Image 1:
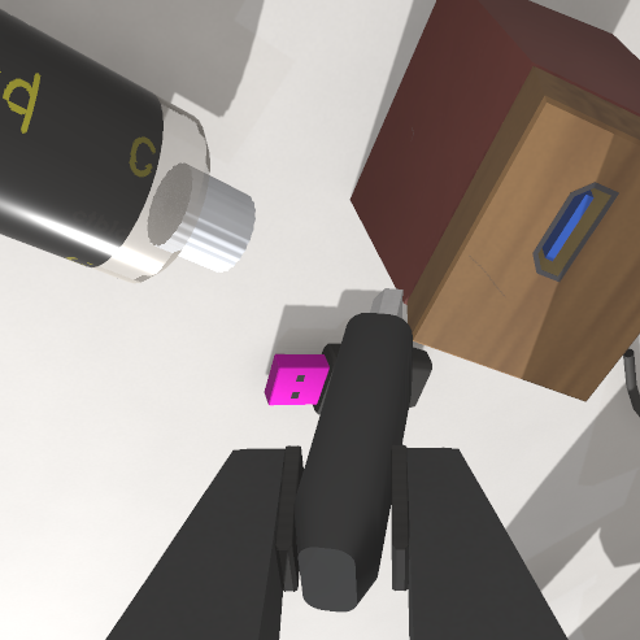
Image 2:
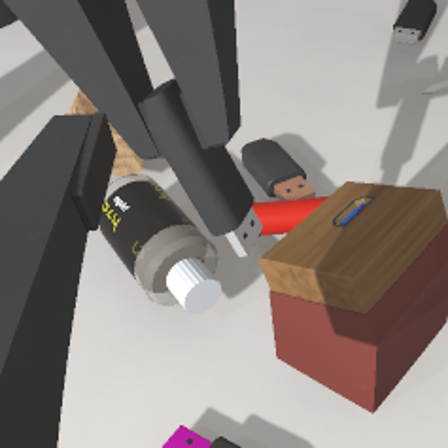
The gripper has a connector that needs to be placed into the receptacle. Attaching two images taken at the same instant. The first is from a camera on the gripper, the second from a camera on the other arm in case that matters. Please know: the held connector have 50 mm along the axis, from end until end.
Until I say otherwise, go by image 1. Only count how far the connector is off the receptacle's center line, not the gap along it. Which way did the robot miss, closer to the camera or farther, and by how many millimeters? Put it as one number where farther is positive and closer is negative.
+8.6 mm

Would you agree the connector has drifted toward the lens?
No

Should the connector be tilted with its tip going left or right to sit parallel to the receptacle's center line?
left

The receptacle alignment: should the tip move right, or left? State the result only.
right

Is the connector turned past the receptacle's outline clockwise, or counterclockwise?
counterclockwise

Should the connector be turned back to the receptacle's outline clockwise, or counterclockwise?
clockwise
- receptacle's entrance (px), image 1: (569,231)
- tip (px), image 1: (388,325)
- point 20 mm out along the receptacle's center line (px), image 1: (596,309)
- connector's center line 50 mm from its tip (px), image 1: (328,578)
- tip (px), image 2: (249,243)
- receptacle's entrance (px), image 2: (351,210)
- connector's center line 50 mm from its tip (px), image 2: (160,90)
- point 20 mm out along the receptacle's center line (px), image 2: (331,149)
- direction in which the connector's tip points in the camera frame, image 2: [0.43, 0.85, 0.31]
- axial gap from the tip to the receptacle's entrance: 2.3 mm
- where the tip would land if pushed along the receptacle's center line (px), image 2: (252,249)
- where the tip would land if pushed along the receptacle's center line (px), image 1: (388,317)
